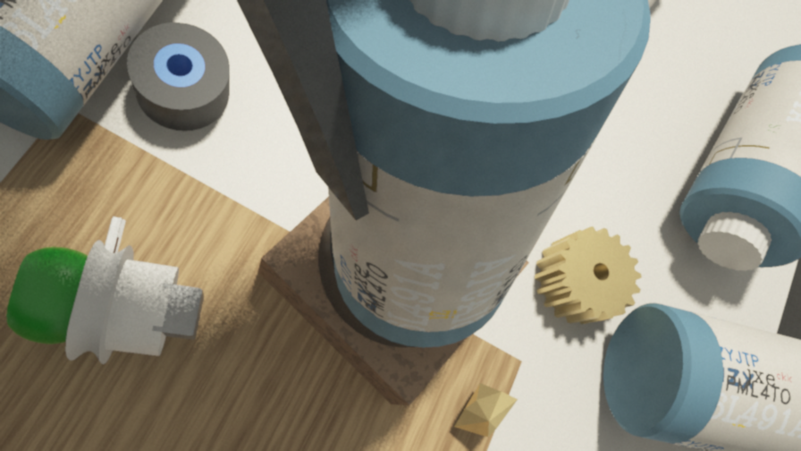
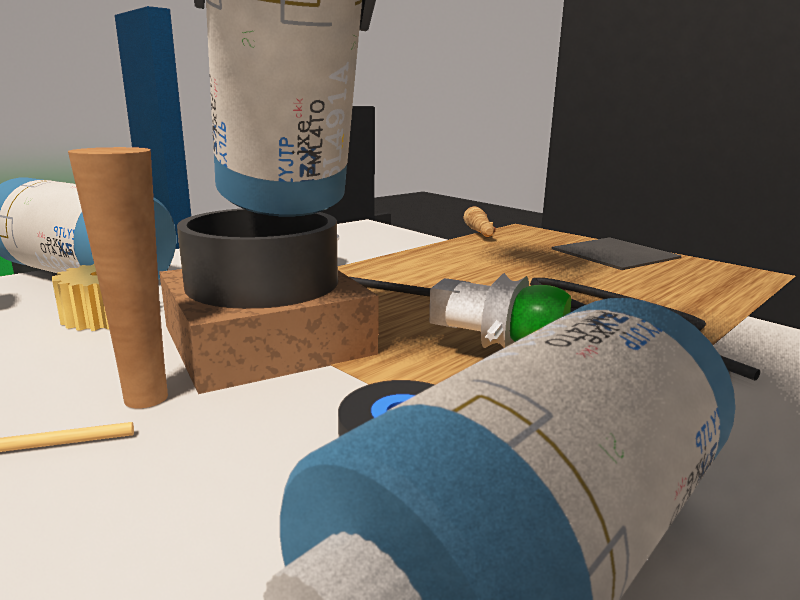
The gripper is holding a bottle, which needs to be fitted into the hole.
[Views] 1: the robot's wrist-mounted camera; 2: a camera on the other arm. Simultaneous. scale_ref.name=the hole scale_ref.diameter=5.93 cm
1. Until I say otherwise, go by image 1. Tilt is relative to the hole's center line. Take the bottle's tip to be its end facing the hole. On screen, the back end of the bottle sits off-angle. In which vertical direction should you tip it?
Down
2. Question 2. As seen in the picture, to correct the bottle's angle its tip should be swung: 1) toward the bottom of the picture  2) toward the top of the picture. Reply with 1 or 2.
2
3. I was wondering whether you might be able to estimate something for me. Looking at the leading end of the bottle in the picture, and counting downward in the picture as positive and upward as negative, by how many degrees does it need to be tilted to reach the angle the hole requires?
-13°
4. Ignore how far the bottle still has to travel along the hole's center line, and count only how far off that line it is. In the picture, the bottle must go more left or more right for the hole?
More right
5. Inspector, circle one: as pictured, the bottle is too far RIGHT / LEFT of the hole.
Left
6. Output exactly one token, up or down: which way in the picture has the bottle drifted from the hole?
down
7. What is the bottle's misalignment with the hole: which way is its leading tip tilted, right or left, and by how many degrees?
Right, 12 degrees
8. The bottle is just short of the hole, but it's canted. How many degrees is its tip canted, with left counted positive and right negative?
-12°
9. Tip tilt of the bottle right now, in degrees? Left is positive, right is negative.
-12°
